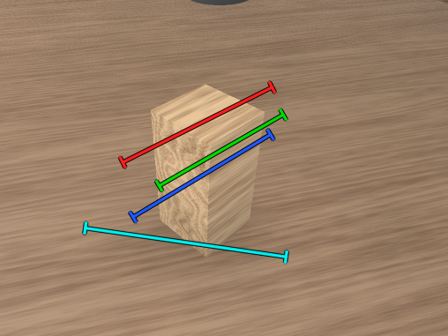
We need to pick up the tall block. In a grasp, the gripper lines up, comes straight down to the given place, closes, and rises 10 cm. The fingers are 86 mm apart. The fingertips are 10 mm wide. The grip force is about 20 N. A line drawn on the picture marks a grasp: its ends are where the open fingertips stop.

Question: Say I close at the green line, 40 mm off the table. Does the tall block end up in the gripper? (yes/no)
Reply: yes
